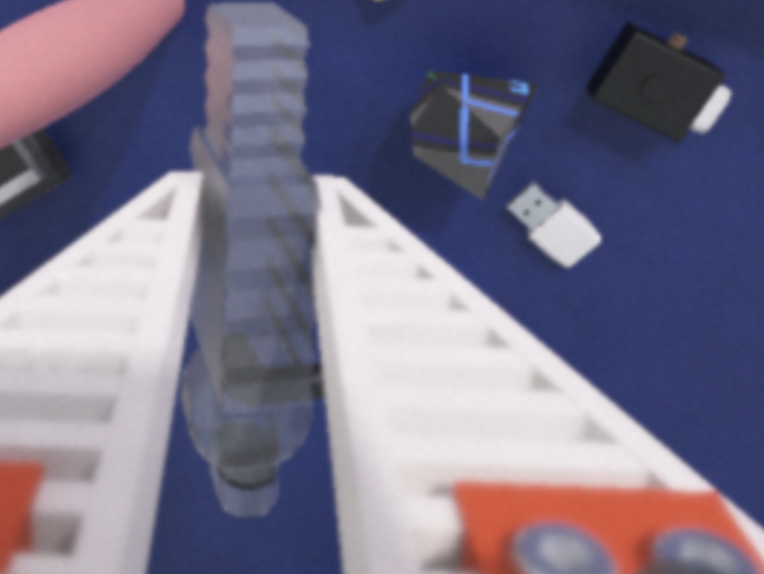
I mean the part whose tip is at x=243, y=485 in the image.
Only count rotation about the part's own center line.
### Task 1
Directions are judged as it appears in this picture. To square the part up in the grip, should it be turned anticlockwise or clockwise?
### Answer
Clockwise
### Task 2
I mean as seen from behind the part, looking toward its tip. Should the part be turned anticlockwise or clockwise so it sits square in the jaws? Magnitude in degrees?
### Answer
Clockwise, 14 degrees
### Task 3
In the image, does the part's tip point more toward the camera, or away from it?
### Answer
Away
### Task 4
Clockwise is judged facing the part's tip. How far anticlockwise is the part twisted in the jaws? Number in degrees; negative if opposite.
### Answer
-14
